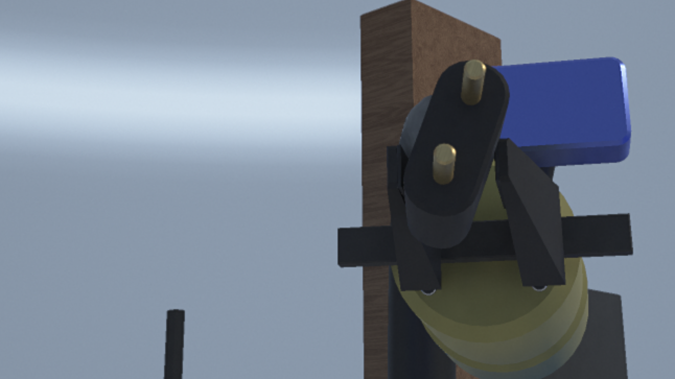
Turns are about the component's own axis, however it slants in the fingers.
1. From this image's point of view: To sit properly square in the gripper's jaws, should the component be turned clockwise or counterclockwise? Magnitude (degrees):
Counterclockwise, 21°

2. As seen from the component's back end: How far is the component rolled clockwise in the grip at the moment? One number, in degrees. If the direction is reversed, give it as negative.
-21
